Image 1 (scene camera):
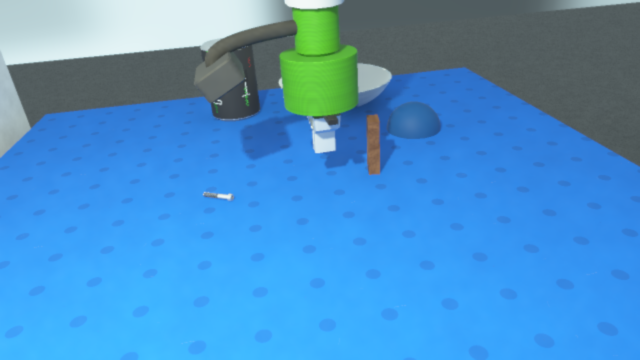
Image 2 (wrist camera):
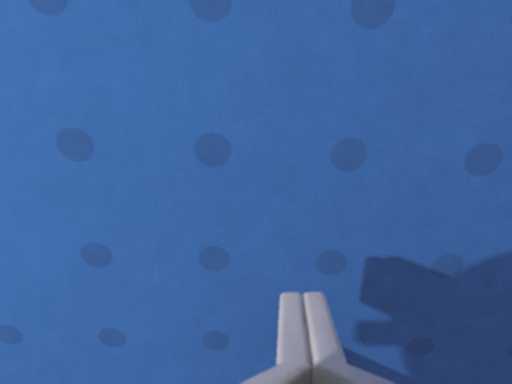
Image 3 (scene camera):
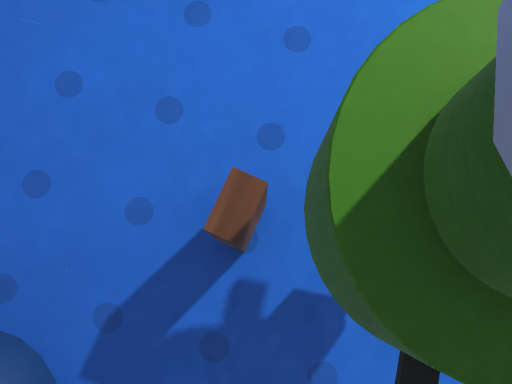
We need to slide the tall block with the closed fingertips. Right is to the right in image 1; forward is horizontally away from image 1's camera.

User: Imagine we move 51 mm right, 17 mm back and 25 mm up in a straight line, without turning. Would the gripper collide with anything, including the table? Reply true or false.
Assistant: false
